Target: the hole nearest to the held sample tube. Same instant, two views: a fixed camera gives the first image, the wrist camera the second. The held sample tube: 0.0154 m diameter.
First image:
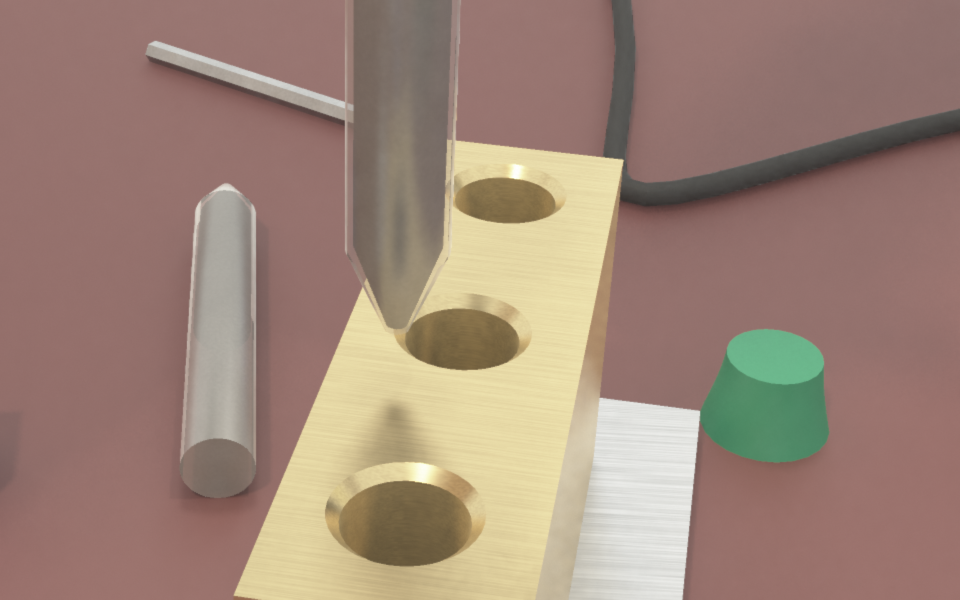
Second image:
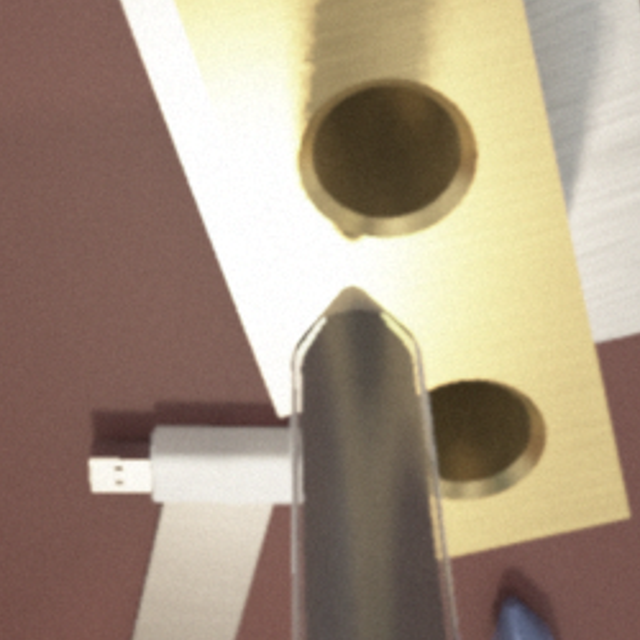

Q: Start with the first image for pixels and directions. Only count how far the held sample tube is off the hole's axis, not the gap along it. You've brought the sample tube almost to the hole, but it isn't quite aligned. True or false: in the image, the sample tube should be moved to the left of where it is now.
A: False
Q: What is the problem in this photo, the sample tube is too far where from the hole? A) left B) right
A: A
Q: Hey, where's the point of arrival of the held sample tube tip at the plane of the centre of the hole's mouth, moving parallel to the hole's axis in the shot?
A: (395, 369)
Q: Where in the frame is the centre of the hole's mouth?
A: (462, 330)
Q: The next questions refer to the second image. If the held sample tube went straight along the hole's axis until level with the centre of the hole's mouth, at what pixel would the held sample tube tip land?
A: (349, 263)
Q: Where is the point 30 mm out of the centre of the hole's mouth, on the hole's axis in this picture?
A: (404, 302)
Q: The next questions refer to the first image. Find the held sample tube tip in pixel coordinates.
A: (396, 327)
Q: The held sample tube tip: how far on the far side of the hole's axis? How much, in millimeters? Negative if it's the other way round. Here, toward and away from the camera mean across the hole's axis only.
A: -11.2
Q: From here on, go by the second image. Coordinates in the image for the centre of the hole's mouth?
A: (387, 161)
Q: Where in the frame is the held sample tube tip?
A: (352, 297)
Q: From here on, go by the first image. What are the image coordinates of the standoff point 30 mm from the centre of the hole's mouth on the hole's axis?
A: (470, 162)
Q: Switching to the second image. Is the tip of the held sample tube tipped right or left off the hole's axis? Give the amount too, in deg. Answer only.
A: 0 degrees
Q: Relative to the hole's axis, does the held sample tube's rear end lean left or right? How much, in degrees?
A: 0 degrees
